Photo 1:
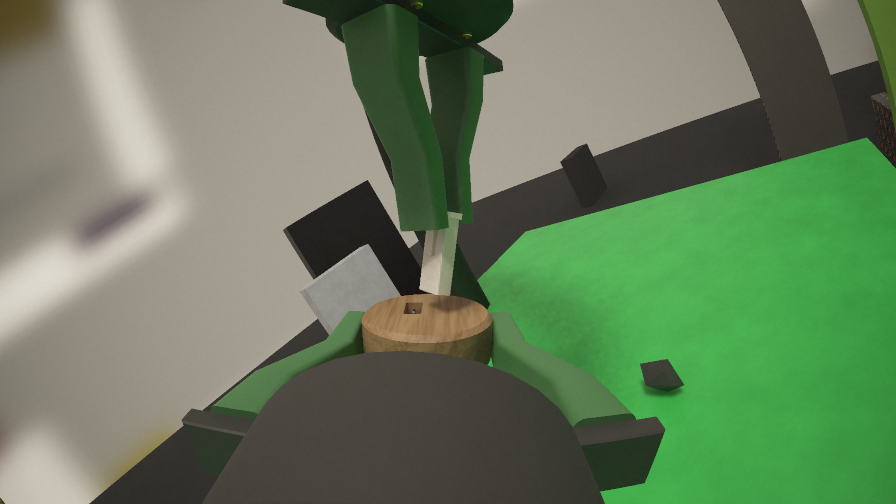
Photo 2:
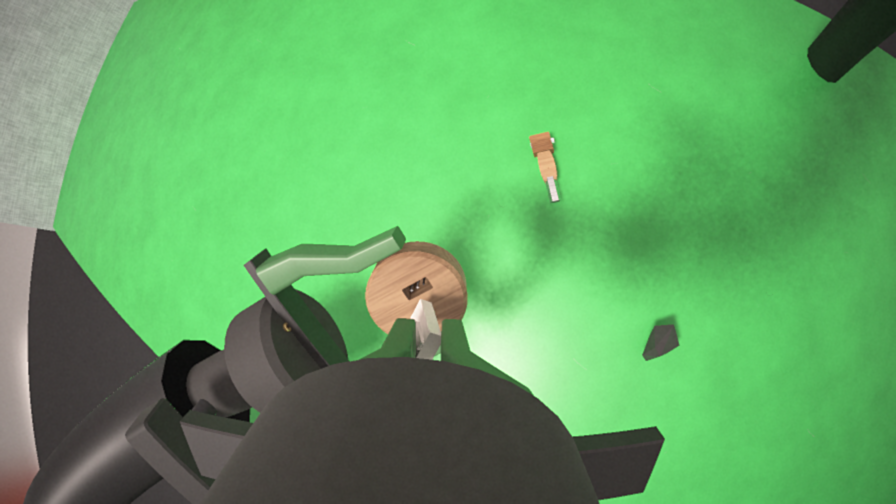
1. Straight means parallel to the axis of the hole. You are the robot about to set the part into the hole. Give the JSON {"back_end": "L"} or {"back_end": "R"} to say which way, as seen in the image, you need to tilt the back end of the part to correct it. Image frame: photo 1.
{"back_end": "L"}
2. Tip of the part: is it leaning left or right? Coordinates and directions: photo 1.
Left.
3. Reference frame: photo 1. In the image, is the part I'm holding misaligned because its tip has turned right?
No
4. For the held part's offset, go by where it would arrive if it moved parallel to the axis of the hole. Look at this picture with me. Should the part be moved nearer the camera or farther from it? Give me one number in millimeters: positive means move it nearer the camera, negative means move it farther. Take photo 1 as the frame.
-3.1 mm
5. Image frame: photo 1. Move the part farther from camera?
Yes
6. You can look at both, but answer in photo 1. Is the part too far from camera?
No
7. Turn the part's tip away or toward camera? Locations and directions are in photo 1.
away
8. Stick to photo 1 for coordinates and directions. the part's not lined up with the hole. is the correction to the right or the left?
to the left
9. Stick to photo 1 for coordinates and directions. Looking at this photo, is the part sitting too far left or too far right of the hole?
It's sitting too far right.
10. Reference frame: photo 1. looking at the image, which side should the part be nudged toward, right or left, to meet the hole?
left
